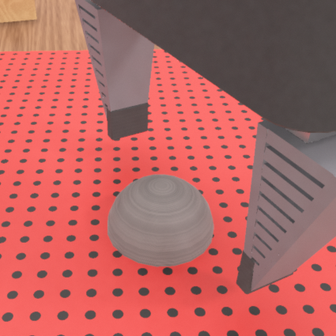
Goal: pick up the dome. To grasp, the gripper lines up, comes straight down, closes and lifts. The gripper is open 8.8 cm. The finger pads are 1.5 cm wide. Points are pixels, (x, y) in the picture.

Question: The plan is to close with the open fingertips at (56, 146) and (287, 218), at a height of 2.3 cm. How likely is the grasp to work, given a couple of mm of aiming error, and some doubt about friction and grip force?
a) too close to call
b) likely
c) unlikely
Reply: c
